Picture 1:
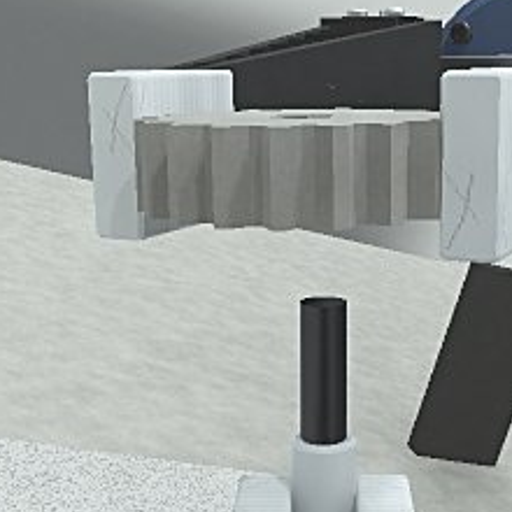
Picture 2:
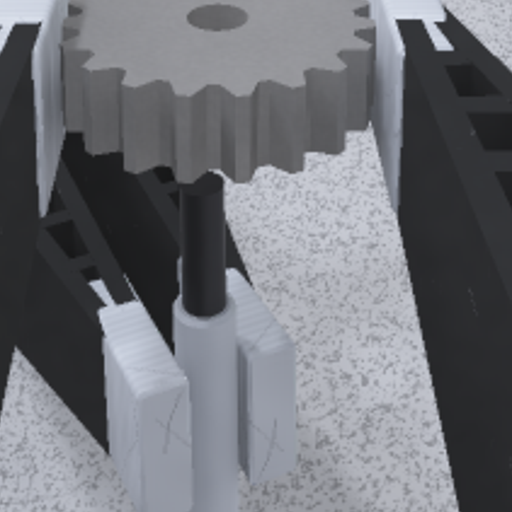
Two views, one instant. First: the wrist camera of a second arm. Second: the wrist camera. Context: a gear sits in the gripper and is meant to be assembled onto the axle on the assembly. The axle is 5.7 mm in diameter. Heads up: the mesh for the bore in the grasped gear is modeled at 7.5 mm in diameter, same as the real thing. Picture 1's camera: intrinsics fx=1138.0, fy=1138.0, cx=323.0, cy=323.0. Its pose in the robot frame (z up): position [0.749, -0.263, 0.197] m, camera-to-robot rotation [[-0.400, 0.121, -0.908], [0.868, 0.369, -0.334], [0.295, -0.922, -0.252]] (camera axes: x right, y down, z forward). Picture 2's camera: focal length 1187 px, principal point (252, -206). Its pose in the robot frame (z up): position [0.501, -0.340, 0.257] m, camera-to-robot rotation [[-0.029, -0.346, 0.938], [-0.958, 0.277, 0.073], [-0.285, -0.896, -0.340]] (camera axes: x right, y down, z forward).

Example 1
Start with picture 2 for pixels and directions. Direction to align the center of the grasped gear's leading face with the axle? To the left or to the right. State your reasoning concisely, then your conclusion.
Leading end at (217, 95), axle at (201, 183)
Gap along the axis ≈ 11.6 mm
Pushed straight on, it lands at (219, 178)
Its miss has a component of 17.8 px to the right
Scale that way ≈ 7.98 px/mm
Offset = 17.8 / 7.98 = 2.2 mm
Final answer: Left
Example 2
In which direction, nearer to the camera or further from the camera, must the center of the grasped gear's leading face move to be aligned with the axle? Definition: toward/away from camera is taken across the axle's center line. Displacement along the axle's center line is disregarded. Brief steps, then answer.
Picture 2: leading end at (217, 95), axle at (201, 183)
Picture 1: leading end at (302, 206), axle at (323, 301)
Let g be the gap along the axis, d the offset away from picture 2's camera, and s the offset to the right in picture 2
s ≈ 2.2 mm
In picture 2 it looks 10.3 mm out along the axis: 0.84 g + 0.54 d = 10.3
In picture 1 it looks 11.3 mm out along the axis: 0.97 g - 0.21 d + 0.09 s = 11.3
Solving: g = 11.7 mm, d = 1.0 mm
Final answer: Nearer
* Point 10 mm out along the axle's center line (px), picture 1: (323, 219)
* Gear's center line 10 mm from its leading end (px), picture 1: (301, 120)
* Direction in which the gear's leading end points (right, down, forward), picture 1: [0.01, 0.97, 0.23]
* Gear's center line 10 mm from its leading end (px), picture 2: (217, 21)
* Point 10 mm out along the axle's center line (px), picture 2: (199, 111)
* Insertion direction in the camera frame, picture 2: [0.01, 0.97, 0.25]
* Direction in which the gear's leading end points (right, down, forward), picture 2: [-0.01, 0.97, 0.25]
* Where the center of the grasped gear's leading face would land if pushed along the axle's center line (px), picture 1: (303, 301)
